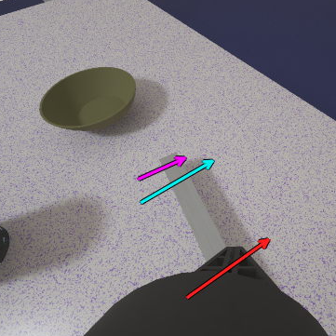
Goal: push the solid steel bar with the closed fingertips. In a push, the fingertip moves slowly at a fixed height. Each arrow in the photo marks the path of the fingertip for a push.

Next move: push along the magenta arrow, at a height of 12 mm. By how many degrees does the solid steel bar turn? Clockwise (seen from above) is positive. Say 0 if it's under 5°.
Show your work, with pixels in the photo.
The push goes from [139, 178] to [184, 158].
In the photo, it goes mostly right.
The center of mass is at [201, 222].
The push's line passes above the center of mass.
Pushing right, above the center of mass, turns it clockwise.
Answer: 15
